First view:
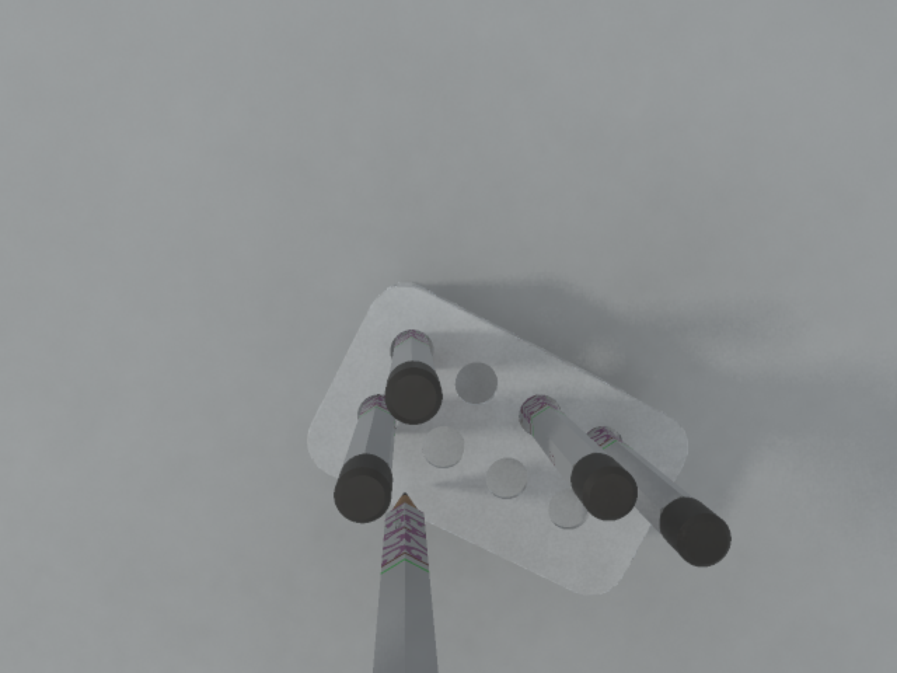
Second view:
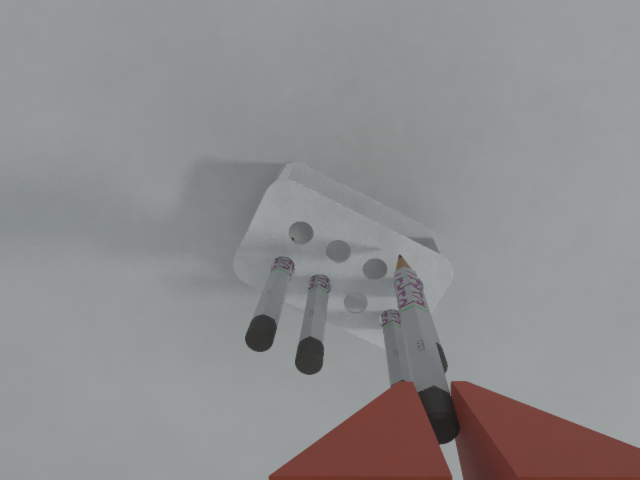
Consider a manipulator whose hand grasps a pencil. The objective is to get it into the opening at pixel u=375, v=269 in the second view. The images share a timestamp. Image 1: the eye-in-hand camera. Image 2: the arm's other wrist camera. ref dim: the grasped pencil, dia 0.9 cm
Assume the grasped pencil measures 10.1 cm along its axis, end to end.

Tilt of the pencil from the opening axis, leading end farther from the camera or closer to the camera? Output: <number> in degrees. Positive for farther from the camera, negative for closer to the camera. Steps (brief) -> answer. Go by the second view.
Leading end at (399, 255)
50 mm back along its center line: (413, 316)
If it were straight, that would be at (415, 312)
The difference has a component of 3.7 px farther from the camera
At about 2.91 px/mm, that's 3.7 / 2.91 = 1.3 mm
Its back end leans asin(1.3 / 50) = 1° that way, so its leading end points closer to the camera
=> -1
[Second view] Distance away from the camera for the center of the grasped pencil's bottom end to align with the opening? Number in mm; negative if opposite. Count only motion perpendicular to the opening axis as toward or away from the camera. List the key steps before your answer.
The second view: leading end at (399, 255), opening at (375, 269)
The first view: leading end at (404, 494), opening at (443, 447)
Let g be the gap along the axis, d the offset away from the second view's camera, and s the offset to the right in the second view
s ≈ 11.1 mm
In the second view it looks -4.5 mm out along the axis: 0.38 g + 0.92 d - 0.06 s = -4.5
In the first view it looks 8.8 mm out along the axis: 0.25 g - 0.97 d + 0.02 s = 8.8
Solving: g = 7.0 mm, d = -7.0 mm
=> 7.0
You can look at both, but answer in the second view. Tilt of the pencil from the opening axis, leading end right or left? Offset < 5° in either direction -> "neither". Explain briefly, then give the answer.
Leading end at (399, 255)
50 mm back along its center line: (413, 316)
If it were straight, that would be at (415, 312)
The difference has a component of 2.2 px left
At about 3.28 px/mm, that's 2.2 / 3.28 = 0.7 mm
Its back end leans asin(0.7 / 50) = 1° that way, so its leading end points right
=> neither
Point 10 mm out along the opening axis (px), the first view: (445, 458)
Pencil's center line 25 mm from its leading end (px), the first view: (405, 530)
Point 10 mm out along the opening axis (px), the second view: (376, 279)
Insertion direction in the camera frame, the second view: [0.06, -0.32, 0.95]
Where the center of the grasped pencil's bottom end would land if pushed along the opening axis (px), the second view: (398, 249)
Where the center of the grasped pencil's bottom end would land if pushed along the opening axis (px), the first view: (405, 485)
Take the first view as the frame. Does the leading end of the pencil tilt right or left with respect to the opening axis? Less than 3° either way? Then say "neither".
neither
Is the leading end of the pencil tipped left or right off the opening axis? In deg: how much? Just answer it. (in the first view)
1° left
